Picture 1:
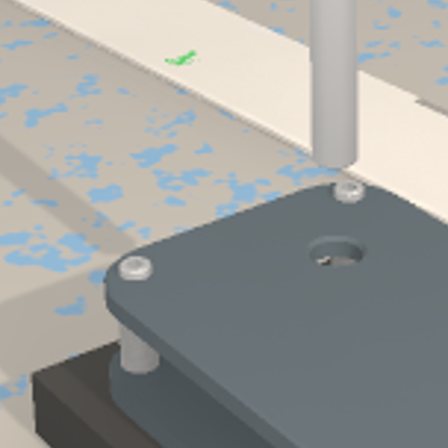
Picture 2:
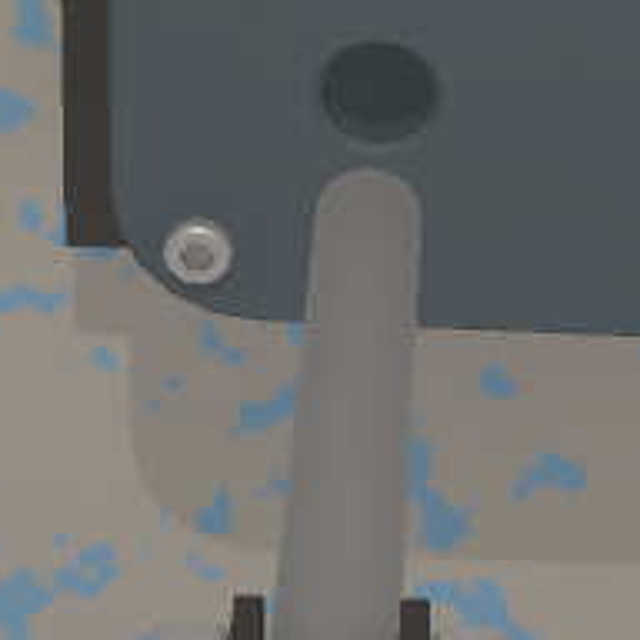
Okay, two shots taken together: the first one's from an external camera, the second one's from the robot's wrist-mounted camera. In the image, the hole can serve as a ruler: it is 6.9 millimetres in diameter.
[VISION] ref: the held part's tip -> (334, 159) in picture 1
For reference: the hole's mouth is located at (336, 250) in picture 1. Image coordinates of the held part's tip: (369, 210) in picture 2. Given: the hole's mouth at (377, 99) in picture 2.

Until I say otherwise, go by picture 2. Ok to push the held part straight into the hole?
Yes. It's lined up and straight, so push it straight in.

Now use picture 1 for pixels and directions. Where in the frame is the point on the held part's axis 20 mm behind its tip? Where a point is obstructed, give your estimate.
(333, 14)

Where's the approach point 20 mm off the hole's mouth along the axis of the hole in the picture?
(334, 110)

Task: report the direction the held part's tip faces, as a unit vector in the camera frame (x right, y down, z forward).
[0.03, 0.93, 0.37]

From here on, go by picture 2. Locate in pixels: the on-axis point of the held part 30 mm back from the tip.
(343, 540)

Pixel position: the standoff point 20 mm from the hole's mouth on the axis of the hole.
(363, 276)

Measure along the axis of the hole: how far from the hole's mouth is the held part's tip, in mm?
13.1 mm

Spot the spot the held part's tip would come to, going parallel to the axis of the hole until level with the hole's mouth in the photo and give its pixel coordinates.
(377, 99)

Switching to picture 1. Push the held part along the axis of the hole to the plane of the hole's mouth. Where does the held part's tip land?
(336, 250)
